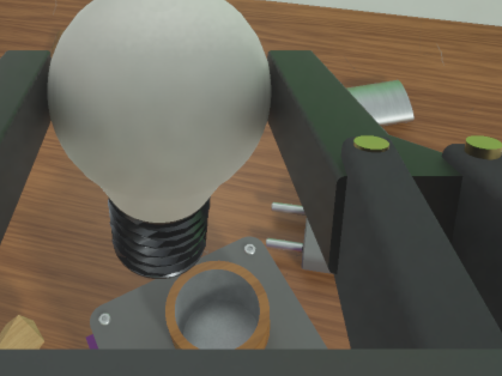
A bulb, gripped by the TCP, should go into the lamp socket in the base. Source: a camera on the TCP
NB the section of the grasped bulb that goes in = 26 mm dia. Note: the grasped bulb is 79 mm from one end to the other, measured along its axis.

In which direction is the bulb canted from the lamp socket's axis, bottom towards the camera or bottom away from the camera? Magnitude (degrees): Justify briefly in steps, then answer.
If it were straight, the bulb would be seen about 28° from end-on
It's seen about 34° from end-on
Its back end leans 34 - 28 = 6° away from the camera, so its bottom points towards the camera
So: 6 degrees towards
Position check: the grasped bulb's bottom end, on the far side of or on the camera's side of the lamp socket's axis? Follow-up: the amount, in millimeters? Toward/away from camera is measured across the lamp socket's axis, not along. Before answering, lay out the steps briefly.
Bottom at (159, 239), lamp socket at (216, 309)
Gap along the axis ≈ 46.0 mm
Pushed straight in, it lands at (177, 305)
Its miss has a component of 12.6 px away from the camera
Scale that way ≈ 3.03 px/mm
Offset = 12.6 / 3.03 = 4.2 mm
So: 4.2 mm to the far side
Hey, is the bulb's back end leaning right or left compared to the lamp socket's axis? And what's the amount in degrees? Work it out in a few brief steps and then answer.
Bottom at (159, 239)
50 mm back along its center line: (159, 108)
If it were straight, that would be at (128, 131)
The difference has a component of 34.8 px right
At about 4.65 px/mm, that's 34.8 / 4.65 = 7.5 mm
Its back end leans asin(7.5 / 50) = 9° that way, so its bottom points left
So: 9 degrees right
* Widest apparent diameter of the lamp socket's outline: 85 px
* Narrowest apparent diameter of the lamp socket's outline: 83 px
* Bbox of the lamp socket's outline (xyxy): [174, 269, 259, 352]
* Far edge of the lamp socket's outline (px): (207, 270)
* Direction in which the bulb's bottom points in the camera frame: [0.00, 0.72, 0.70]
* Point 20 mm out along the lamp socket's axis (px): (212, 283)
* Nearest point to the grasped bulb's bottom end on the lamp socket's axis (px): (205, 243)
